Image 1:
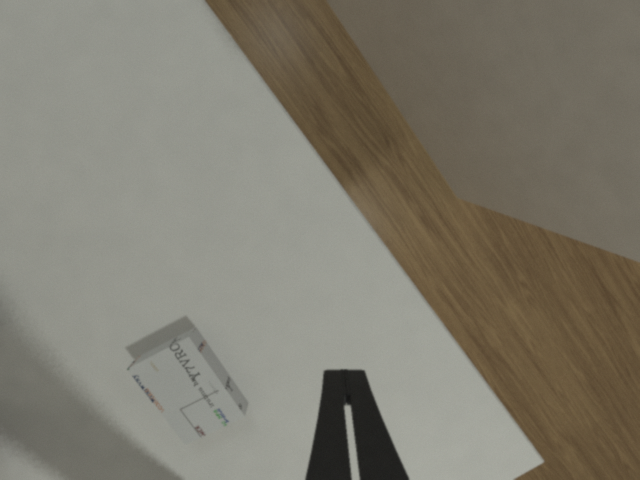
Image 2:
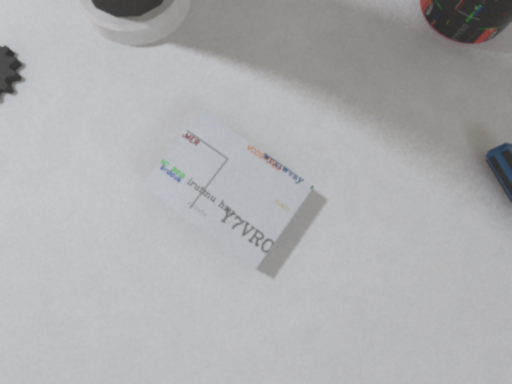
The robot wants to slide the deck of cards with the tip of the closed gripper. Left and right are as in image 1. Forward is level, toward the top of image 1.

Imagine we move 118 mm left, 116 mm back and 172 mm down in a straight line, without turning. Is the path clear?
No.
